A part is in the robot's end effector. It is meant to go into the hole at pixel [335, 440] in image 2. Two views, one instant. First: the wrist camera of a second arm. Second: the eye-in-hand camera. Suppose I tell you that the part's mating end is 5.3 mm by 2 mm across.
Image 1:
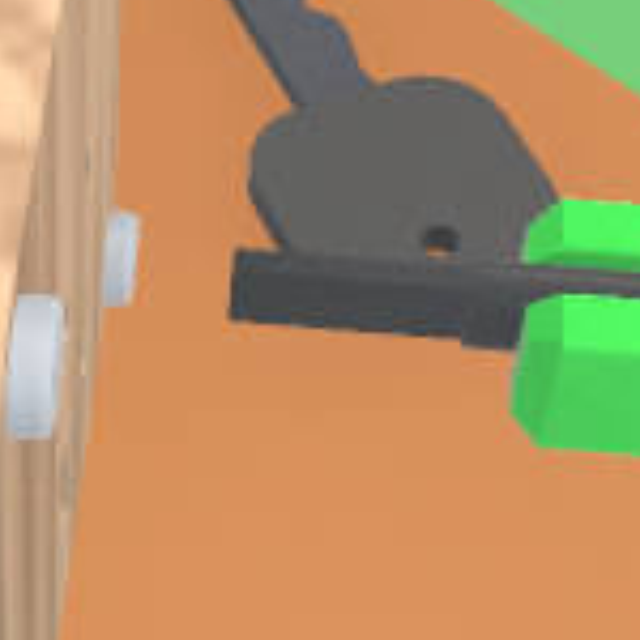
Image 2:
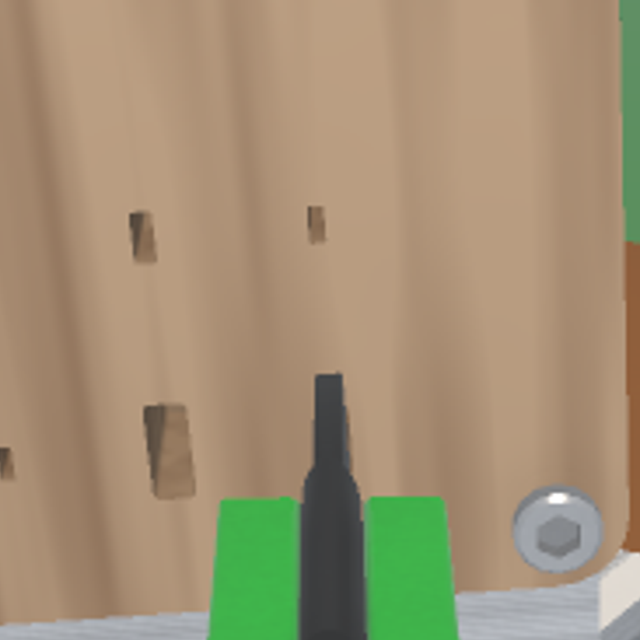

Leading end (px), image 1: (231, 284)
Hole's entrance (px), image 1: (84, 348)
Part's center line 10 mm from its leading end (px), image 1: (384, 297)
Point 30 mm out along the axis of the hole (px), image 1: (528, 385)
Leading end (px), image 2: (331, 406)
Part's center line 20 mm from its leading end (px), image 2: (332, 545)
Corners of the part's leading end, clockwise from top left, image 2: (313, 373), (342, 371), (348, 439), (321, 442)
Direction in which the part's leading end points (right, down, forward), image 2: [0.01, -0.48, 0.88]
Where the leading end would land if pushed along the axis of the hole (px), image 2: (331, 351)
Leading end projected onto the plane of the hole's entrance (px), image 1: (86, 273)
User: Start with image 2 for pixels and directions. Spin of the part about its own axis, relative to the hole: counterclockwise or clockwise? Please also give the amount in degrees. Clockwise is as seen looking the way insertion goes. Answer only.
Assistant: Counterclockwise, 1 degree
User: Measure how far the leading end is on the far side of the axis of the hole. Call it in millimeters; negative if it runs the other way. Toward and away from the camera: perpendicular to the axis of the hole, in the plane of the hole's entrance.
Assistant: -7.2
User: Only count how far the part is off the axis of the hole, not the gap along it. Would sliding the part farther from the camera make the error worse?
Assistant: No
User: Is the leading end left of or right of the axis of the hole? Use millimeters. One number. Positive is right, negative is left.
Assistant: -0.2
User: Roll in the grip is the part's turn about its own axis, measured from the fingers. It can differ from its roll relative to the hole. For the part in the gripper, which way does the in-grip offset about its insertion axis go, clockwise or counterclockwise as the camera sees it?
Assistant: counterclockwise
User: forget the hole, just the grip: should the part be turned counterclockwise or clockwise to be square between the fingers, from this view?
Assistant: clockwise
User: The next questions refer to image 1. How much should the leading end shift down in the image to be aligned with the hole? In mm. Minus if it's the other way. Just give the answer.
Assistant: 5.0
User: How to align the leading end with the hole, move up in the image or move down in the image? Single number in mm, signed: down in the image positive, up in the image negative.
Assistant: 5.0
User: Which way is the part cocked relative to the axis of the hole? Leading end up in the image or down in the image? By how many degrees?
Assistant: 0 degrees
